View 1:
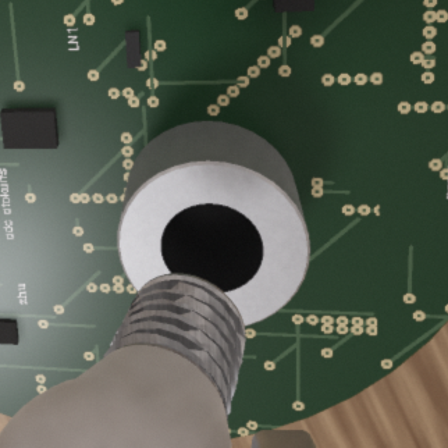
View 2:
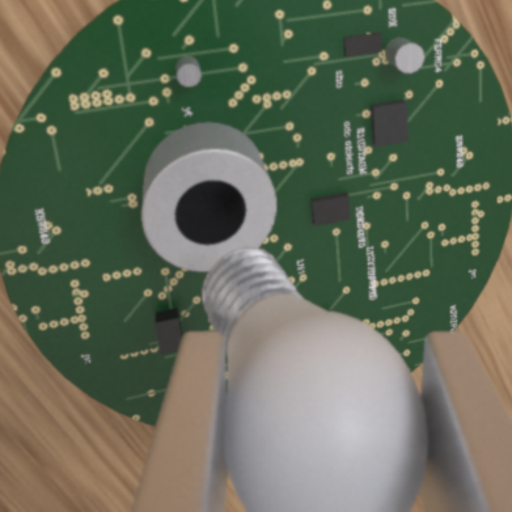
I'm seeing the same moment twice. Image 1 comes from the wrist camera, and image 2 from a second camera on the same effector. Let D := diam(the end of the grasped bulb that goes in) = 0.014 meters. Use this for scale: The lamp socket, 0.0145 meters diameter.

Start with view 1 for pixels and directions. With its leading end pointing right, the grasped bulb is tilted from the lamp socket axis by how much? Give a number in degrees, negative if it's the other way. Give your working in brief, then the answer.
Leading end at (188, 322)
10 mm back along its center line: (167, 378)
If it were straight, that would be at (187, 380)
The difference has a component of 20.2 px left
At about 9.52 px/mm, that's 20.2 / 9.52 = 2.1 mm
Its rear end leans asin(2.1 / 10) = 12° that way, so its leading end points right
Answer: 12
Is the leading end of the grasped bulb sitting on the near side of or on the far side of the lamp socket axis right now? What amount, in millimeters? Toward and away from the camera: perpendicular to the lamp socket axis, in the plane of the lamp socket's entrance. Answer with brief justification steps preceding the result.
View 1: leading end at (188, 322), lamp socket at (211, 249)
View 2: leading end at (240, 283), lamp socket at (210, 212)
Let g be the gap along the axis, d the offset away from view 1's camera, and s the offset to the right in view 1
s ≈ -3.0 mm
In view 1 it looks 8.4 mm out along the axis: 0.52 g + 0.86 d + 0.02 s = 8.4
In view 2 it looks 12.1 mm out along the axis: 0.5 g - 0.86 d - 0.06 s = 12.1
Solving: g = 20.0 mm, d = -2.2 mm
Answer: Near side, 2.2 mm
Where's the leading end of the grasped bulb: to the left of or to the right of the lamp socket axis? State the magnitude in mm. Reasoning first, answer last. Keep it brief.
Leading end at (188, 322), lamp socket at (211, 249)
Gap along the axis ≈ 20.1 mm
Pushed straight in, it lands at (190, 234)
Its miss has a component of 21.3 px left
Scale that way ≈ 7.14 px/mm
Offset = 21.3 / 7.14 = 3.0 mm
Answer: Left, 3.0 mm
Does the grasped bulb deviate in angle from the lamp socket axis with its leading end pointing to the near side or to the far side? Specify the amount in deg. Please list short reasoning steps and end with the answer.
Leading end at (188, 322)
10 mm back along its center line: (167, 378)
If it were straight, that would be at (187, 380)
The difference has a component of 1.0 px to the far side
At about 7.93 px/mm, that's 1.0 / 7.93 = 0.1 mm
Its rear end leans asin(0.1 / 10) = 1° that way, so its leading end points to the near side
Answer: Near side, 1°
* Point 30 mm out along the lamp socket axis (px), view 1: (216, 400)
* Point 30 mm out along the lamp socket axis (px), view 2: (228, 316)
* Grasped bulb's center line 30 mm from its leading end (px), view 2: (326, 427)
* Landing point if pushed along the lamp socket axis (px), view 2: (226, 220)
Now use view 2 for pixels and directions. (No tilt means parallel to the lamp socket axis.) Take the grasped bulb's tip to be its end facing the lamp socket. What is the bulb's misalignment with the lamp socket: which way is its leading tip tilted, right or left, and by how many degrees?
Left, 12 degrees
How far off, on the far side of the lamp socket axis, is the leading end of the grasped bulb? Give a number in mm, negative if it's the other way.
2.4
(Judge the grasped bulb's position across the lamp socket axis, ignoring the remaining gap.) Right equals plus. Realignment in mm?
-2.8 mm
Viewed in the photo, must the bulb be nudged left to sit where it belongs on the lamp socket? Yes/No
Yes
